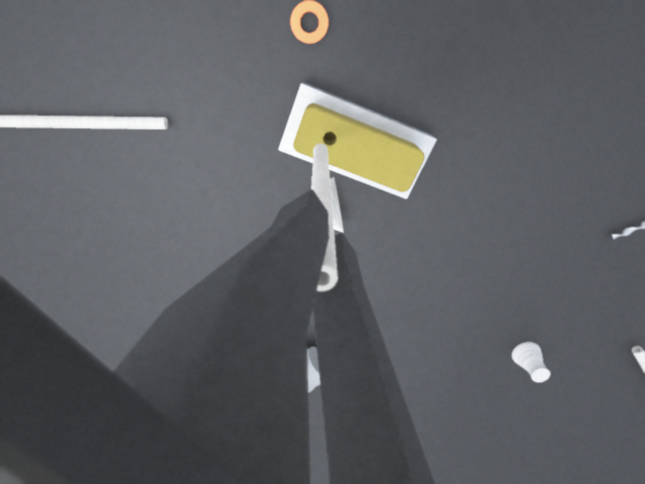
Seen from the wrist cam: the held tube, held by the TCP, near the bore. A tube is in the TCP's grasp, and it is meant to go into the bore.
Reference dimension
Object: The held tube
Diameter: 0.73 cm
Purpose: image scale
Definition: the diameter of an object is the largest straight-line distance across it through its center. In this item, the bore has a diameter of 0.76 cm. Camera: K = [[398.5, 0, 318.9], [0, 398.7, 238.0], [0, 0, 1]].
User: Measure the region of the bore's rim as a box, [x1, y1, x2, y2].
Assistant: [323, 131, 336, 145]
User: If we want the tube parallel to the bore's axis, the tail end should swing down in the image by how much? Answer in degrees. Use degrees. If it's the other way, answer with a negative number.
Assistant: -2
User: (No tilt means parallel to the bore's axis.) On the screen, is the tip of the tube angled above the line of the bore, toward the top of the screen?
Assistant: Yes
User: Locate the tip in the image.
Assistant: (320, 150)
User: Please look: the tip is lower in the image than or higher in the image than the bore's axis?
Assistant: lower
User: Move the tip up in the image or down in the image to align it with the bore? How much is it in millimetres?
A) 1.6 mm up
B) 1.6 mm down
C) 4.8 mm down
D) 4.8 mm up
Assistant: A
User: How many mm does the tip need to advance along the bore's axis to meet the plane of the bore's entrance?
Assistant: Unclear when looking along the axis: about 20 to 44 mm. A side view would help.
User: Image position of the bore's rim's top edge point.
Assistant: (330, 131)
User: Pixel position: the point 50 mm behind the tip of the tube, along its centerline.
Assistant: (321, 181)
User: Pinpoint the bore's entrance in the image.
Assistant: (329, 138)
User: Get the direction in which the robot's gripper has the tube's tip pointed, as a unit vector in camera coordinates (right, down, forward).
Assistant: [0.00, -0.45, 0.90]
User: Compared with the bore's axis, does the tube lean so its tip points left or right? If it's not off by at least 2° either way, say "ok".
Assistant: ok
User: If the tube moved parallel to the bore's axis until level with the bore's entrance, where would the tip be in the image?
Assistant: (321, 141)
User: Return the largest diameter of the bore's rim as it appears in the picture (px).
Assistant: 14 px
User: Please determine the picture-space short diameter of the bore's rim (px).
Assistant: 13 px
